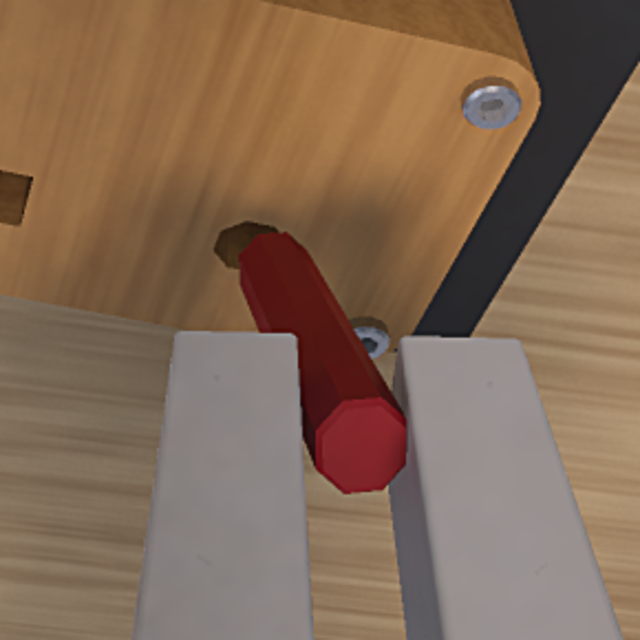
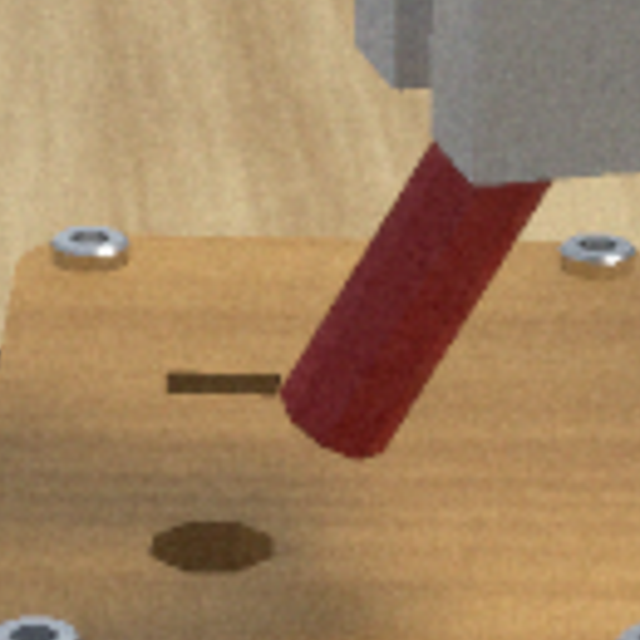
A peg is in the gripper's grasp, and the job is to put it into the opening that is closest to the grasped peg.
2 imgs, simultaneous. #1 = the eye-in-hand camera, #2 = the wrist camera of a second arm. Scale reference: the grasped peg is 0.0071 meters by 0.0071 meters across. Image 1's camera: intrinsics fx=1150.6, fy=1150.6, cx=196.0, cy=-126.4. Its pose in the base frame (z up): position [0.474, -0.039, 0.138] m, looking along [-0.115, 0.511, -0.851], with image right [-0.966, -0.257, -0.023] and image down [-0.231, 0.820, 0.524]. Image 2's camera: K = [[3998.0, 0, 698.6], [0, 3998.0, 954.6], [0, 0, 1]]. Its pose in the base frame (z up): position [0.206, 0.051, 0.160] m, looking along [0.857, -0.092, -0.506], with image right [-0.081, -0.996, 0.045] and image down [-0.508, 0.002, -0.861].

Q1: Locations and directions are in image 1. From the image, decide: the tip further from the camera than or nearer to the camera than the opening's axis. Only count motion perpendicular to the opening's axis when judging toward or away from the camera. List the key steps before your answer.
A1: Image 1: tip at [272, 265], opening at [250, 247]
Image 2: tip at [327, 427], opening at [212, 546]
Let g be the gap along the axis, d the offset away from image 1's camera, and s the offset to the right in image 1
s ≈ 2.2 mm
In image 1 it looks 1.8 mm out along the axis: 0.76 g + 0.65 d - 0.01 s = 1.8
In image 2 it looks 7.4 mm across the axis (right is positive): -0.96 d + 0.28 s = 7.4
Solving: g = 8.4 mm, d = -7.1 mm
=> nearer
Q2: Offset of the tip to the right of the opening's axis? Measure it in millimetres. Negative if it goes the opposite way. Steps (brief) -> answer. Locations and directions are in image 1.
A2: Tip at [272, 265], opening at [250, 247]
Gap along the axis ≈ 8.4 mm
Pushed straight in, it lands at [270, 202]
Its miss has a component of 20.5 px to the right
Scale that way ≈ 9.14 px/mm
Offset = 20.5 / 9.14 = 2.2 mm
=> +2.2
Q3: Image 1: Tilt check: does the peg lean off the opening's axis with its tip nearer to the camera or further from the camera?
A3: further
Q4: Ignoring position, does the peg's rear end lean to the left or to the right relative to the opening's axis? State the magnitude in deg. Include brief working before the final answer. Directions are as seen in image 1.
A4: Tip at [272, 265]
30 mm back along its center line: [351, 422]
If it were straight, that would be at [285, 572]
The difference has a component of 68.6 px to the right
At about 12.9 px/mm, that's 68.6 / 12.9 = 5.3 mm
Its rear end leans asin(5.3 / 30) = 10° that way, so its tip points to the left
=> 10° right
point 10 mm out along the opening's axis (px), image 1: [252, 324]
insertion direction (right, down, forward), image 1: [0.02, -0.52, 0.85]
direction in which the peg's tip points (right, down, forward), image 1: [-0.13, -0.06, 0.99]
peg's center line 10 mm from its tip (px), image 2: [406, 301]
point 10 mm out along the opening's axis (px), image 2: [210, 402]
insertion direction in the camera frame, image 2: [-0.05, 0.86, 0.51]
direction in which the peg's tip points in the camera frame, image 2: [-0.53, 0.74, 0.42]
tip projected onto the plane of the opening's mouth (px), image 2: [328, 547]
